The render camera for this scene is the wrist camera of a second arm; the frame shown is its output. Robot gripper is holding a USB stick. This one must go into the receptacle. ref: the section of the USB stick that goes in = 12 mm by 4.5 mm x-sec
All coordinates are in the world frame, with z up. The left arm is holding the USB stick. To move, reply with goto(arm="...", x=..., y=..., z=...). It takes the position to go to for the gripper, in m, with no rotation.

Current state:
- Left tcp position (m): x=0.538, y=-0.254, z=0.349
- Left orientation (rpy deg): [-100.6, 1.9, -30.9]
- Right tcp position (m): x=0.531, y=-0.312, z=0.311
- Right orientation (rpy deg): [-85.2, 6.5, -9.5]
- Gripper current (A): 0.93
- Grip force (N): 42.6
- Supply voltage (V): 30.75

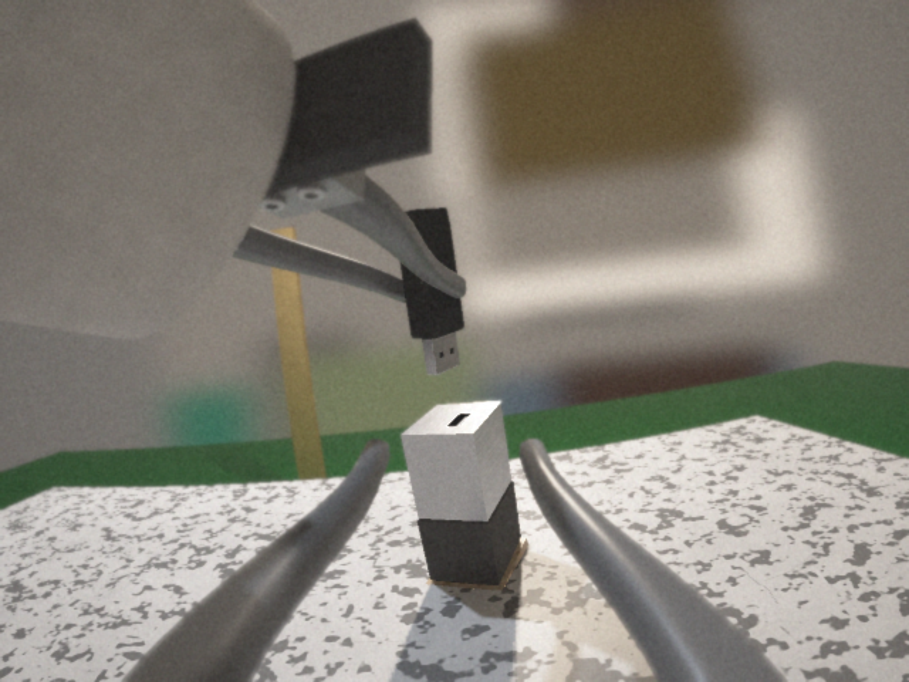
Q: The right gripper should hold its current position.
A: goto(arm="right", x=0.531, y=-0.312, z=0.311)
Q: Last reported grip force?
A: 42.6 N
